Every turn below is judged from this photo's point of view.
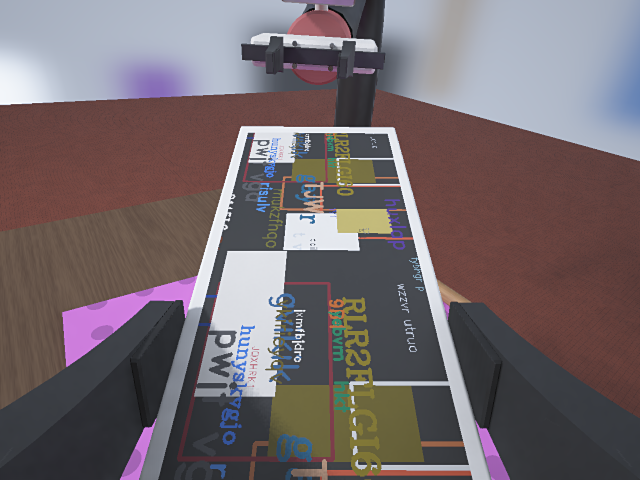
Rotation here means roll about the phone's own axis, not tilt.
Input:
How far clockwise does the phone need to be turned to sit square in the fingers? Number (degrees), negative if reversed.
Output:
0
